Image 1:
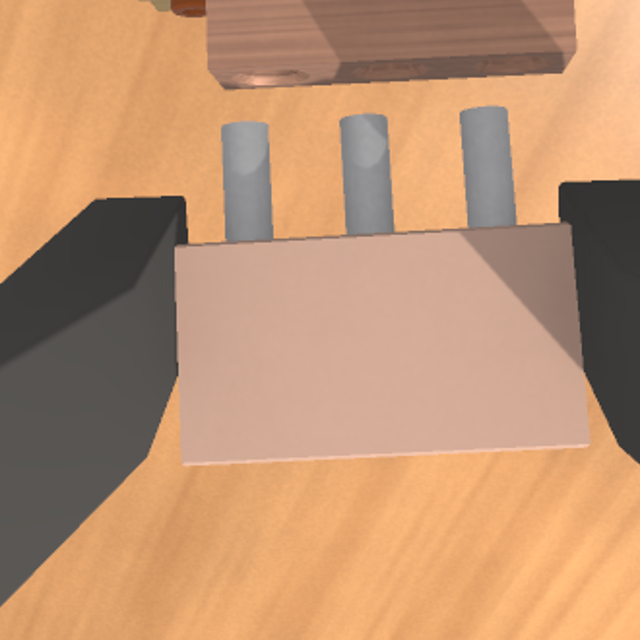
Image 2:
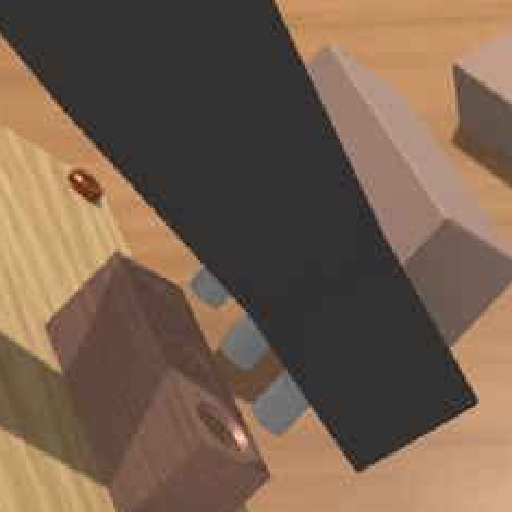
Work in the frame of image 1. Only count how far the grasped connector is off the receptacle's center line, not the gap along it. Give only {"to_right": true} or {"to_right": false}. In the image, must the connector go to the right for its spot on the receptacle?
{"to_right": true}
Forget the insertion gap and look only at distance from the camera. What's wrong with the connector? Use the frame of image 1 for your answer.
Too far from the camera.
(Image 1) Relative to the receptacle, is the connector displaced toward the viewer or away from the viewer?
Away from the viewer
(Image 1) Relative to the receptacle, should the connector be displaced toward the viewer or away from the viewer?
Toward the viewer
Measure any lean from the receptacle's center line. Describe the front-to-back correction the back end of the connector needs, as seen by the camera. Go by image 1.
Leaning away from the camera
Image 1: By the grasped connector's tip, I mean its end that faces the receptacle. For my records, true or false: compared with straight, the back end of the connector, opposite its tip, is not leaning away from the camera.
True
